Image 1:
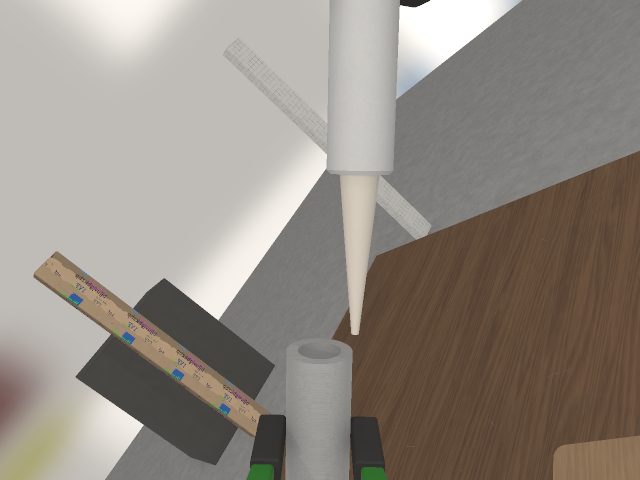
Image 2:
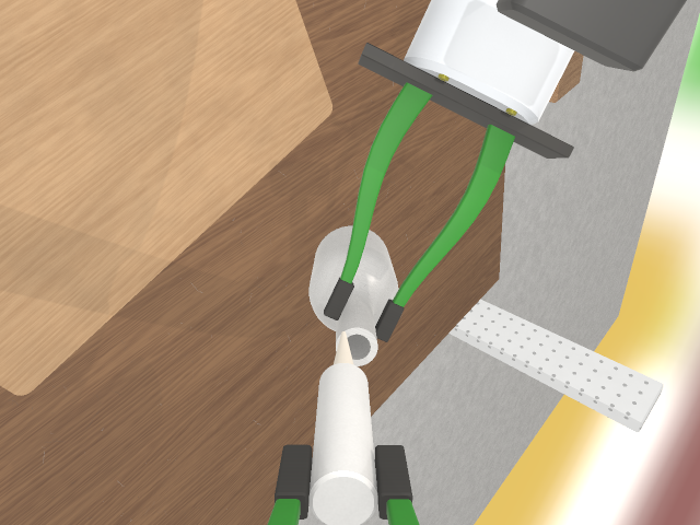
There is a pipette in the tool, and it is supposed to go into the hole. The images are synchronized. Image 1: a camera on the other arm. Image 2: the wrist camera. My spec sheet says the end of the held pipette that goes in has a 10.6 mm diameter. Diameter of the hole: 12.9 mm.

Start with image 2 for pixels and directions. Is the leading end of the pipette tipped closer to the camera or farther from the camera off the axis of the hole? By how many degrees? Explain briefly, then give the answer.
If it were straight, the pipette would be seen about 24° from end-on
It's seen about 24° from end-on
Its rear end leans 24 - 24 = 0°
So: 0 degrees
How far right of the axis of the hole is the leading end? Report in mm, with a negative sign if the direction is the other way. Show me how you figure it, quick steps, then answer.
Leading end at (343, 333), hole at (356, 347)
Gap along the axis ≈ 8.0 mm
Pushed straight in, it lands at (343, 326)
Its miss has a component of 12.5 px left
Scale that way ≈ 2.16 px/mm
Offset = 12.5 / 2.16 = 5.8 mm
So: -5.8
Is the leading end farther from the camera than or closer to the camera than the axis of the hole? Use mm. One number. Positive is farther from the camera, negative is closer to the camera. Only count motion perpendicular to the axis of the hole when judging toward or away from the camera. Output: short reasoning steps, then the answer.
Image 2: leading end at (343, 333), hole at (356, 347)
Image 1: leading end at (355, 333), hole at (319, 350)
Let g be the gap along the axis, d the offset away from image 2's camera, and s the offset to the right in image 2
s ≈ -5.8 mm
In image 2 it looks -6.3 mm out along the axis: 0.43 g + 0.9 d + 0.02 s = -6.3
In image 1 it looks 4.8 mm out along the axis: 0.92 g + 0.34 d - 0.17 s = 4.8
Solving: g = 8.1 mm, d = -10.7 mm
So: -10.7
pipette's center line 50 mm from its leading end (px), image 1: (360, 153)
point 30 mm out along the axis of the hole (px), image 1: (321, 251)
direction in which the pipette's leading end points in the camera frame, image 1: [-0.01, 0.99, 0.15]
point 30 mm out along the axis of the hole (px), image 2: (358, 378)
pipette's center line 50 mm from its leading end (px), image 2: (343, 391)
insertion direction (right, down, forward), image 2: [0.00, -0.27, 0.96]
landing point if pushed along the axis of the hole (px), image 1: (354, 360)
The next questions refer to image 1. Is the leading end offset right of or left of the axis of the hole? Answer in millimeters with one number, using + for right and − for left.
10.1
